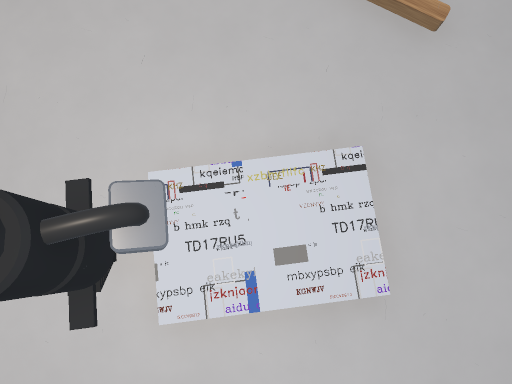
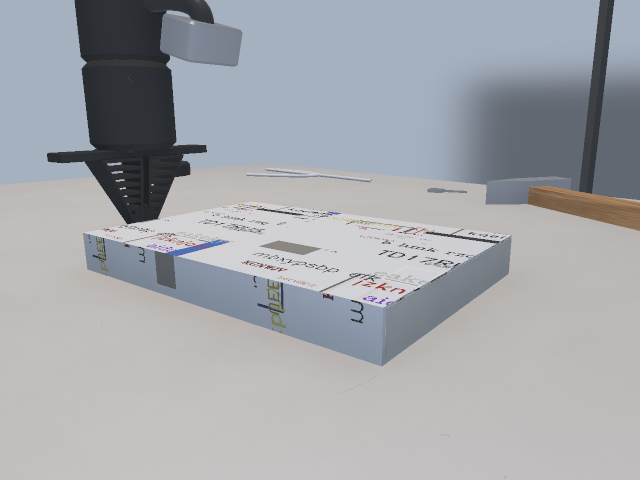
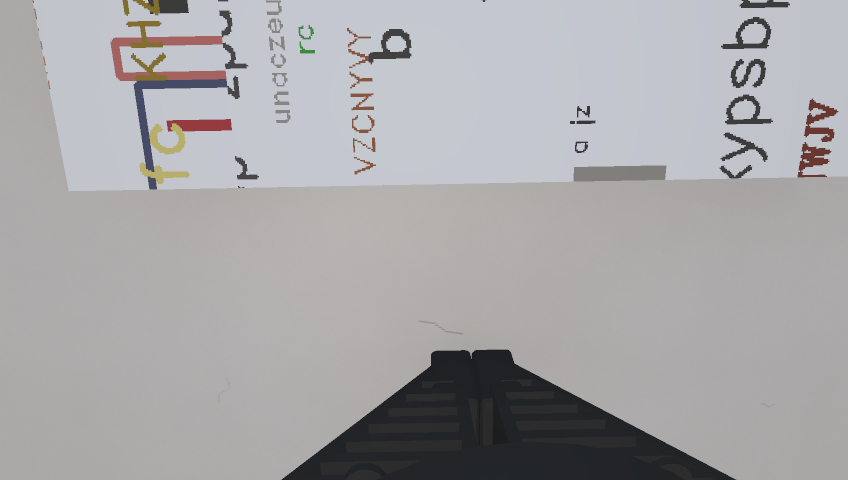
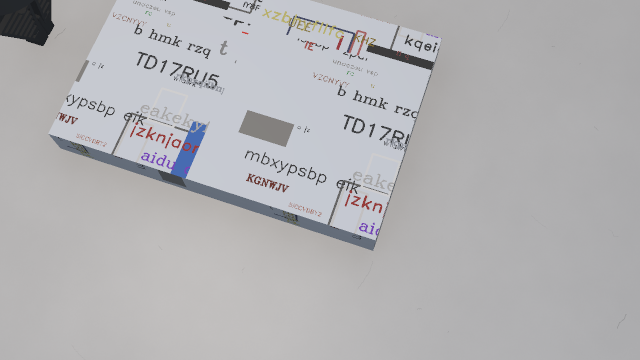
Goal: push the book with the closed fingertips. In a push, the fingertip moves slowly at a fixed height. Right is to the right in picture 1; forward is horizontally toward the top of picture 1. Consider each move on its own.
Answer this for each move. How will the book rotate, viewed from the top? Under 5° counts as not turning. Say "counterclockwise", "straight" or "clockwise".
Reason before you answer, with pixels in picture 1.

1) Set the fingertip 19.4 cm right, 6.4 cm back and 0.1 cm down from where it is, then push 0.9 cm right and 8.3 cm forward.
Center of mass: (264, 232)
Path: (313, 322) to (319, 233)
Looking along the push, its line passes 5.3 cm right of the center of mass.
Pushing on the right turns it counterclockwise.
Answer: counterclockwise

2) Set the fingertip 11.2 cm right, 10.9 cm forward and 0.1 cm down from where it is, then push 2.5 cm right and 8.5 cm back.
Center of mass: (264, 232)
Path: (227, 145) to (252, 228)
Looking along the push, its line passes 1.1 cm right of the center of mass.
Pushing on the right turns it counterclockwise.
Answer: counterclockwise

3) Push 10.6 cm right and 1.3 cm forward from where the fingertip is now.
Center of mass: (264, 232)
Path: (109, 253) to (220, 239)
The line of the push goes through the center of mass.
That leaves almost no lever to turn it.
Answer: straight

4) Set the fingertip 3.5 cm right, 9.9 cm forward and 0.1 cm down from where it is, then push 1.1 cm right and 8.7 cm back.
Center of mass: (264, 232)
Path: (151, 154) to (158, 240)
Looking along the push, its line passes 10.3 cm right of the center of mass.
Pushing on the right turns it counterclockwise.
Answer: counterclockwise

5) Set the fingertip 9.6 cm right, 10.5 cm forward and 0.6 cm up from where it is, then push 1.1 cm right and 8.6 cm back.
Center of mass: (264, 232)
Path: (211, 146) to (220, 232)
Looking along the push, its line passes 4.2 cm right of the center of mass.
Pushing on the right turns it counterclockwise.
Answer: counterclockwise

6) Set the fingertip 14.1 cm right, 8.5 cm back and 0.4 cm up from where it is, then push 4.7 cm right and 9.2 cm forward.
Center of mass: (264, 232)
Path: (256, 347) to (305, 246)
Looking along the push, its line passes 4.0 cm right of the center of mass.
Pushing on the right turns it counterclockwise.
Answer: counterclockwise
